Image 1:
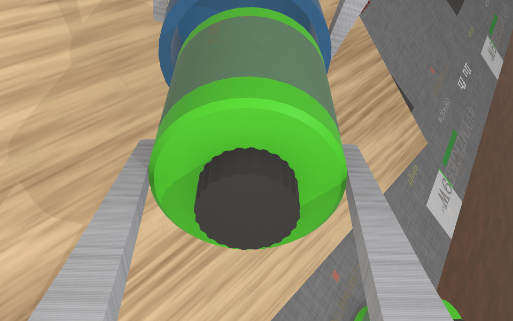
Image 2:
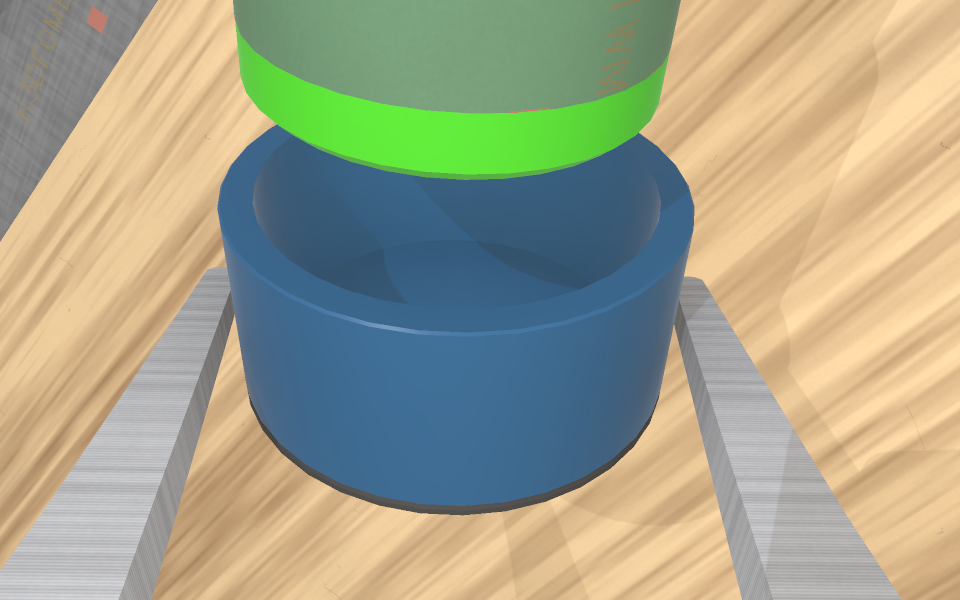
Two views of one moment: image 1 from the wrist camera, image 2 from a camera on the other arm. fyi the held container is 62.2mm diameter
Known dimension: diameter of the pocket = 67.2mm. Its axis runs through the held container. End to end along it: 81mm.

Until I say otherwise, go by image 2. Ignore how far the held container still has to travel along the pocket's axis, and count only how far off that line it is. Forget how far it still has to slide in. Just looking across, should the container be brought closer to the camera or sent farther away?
farther away
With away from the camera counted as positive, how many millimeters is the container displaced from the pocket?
-2.5 mm
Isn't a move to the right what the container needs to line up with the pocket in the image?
Yes
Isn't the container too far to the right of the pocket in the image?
No
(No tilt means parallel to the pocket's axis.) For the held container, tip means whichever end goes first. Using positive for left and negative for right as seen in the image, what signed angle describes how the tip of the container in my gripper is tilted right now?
2°
